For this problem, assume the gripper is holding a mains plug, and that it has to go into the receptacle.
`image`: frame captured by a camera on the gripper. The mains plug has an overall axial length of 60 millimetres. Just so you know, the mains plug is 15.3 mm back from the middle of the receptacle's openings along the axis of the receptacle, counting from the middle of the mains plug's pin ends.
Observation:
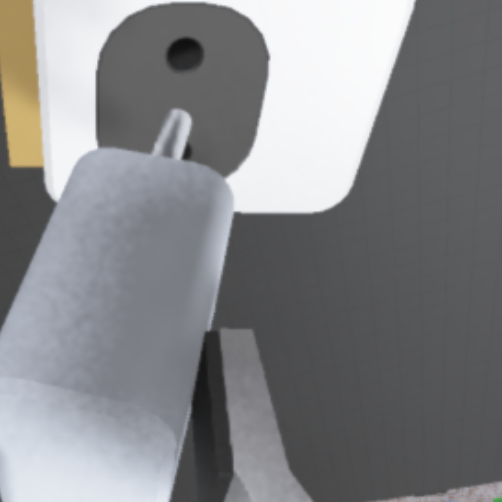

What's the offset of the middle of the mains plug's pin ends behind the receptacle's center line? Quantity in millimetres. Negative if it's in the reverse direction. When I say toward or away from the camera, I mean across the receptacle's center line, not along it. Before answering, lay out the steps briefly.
Tip at (173, 169), receptacle at (179, 107)
Gap along the axis ≈ 15.3 mm
Pushed straight in, it lands at (168, 114)
Its miss has a component of 5.6 px away from the viewer
Scale that way ≈ 5.02 px/mm
Offset = 5.6 / 5.02 = 1.1 mm
Final answer: 1.1
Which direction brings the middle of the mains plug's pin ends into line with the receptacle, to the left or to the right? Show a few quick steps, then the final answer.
Tip at (173, 169), receptacle at (179, 107)
Gap along the axis ≈ 15.3 mm
Pushed straight in, it lands at (168, 114)
Its miss has a component of 11.7 px to the left
Scale that way ≈ 5.71 px/mm
Offset = 11.7 / 5.71 = 2.0 mm
Final answer: right
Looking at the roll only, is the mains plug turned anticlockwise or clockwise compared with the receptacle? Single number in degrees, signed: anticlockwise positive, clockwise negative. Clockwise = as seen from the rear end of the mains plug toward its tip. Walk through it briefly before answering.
Across its tip, its midline runs from (161, 167) to (185, 172)
Matched to the receptacle, that would run from (161, 167) to (185, 172)
So it's rolled about 0°
Final answer: 0
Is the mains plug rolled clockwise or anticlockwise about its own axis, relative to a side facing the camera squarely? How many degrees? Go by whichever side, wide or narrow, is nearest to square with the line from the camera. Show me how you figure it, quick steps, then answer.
Across its tip, its midline runs from (161, 167) to (185, 172)
Square to the camera, that would run from (161, 165) to (185, 173)
So it's rolled about 10° anticlockwise
Final answer: 10° anticlockwise
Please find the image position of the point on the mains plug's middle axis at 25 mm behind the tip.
(138, 277)
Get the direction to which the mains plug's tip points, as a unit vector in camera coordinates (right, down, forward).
[0.25, -0.80, 0.55]
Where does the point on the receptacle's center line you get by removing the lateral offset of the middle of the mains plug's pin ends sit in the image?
(185, 162)
